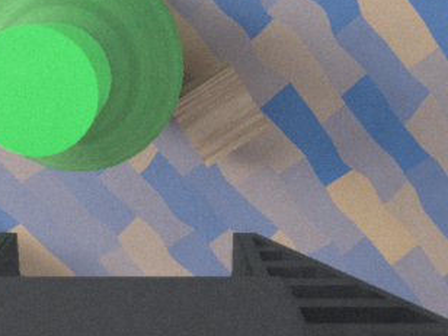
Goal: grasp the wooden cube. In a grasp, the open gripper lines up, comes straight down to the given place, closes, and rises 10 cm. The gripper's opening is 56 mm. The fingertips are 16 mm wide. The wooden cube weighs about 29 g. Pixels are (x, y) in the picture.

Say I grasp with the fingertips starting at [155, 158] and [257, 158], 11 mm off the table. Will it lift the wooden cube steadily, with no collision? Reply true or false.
false
